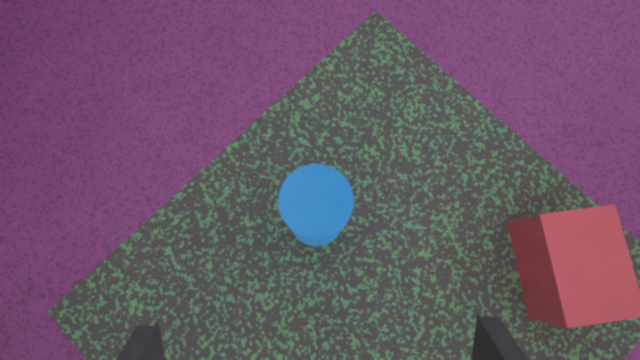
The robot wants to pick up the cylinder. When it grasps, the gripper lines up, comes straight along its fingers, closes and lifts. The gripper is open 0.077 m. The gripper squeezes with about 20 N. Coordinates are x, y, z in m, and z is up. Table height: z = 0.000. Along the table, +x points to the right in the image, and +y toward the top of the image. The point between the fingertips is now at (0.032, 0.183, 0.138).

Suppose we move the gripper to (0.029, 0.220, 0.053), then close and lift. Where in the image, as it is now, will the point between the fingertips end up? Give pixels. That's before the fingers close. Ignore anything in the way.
(313, 225)

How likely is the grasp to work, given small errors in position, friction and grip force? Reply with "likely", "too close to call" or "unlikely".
likely

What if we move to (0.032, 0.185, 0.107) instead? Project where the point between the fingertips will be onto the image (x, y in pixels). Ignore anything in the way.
(318, 317)

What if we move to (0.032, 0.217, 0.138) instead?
(319, 204)

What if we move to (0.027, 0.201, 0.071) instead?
(307, 267)
